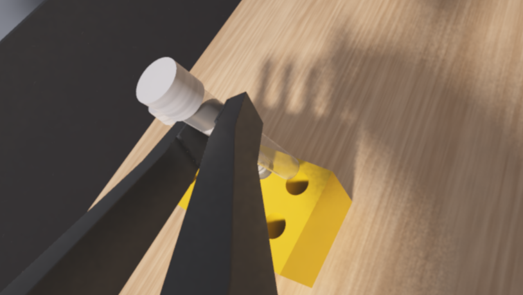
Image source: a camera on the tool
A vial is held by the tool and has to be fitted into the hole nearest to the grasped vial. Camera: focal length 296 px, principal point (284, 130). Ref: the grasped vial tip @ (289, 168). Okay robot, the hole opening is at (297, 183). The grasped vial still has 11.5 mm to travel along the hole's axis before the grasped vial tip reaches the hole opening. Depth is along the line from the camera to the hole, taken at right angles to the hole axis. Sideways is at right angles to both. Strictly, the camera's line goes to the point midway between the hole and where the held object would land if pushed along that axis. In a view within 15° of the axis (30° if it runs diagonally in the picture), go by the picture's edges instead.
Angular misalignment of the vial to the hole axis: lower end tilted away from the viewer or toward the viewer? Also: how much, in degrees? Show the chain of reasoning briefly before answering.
If it were straight, the vial would be seen about 35° from end-on
It's seen about 30° from end-on
Its top leans 35 - 30 = 5° toward the viewer, so its lower end points away from the viewer
So: away, 5°
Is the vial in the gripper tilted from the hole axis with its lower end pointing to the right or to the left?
right
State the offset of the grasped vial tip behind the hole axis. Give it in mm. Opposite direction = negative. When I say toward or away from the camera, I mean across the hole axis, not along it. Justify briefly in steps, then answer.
Lower end at (289, 168), hole at (297, 183)
Gap along the axis ≈ 11.5 mm
Pushed straight in, it lands at (296, 176)
Its miss has a component of 5.9 px away from the viewer
Scale that way ≈ 1.37 px/mm
Offset = 5.9 / 1.37 = 4.3 mm
So: 4.3
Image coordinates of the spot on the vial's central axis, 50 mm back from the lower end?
(243, 137)
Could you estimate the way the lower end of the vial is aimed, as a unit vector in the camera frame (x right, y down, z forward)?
[0.43, 0.38, 0.82]
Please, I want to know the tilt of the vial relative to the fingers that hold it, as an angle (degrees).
57°
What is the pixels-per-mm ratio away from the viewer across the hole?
1.4
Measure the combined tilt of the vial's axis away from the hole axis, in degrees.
10°
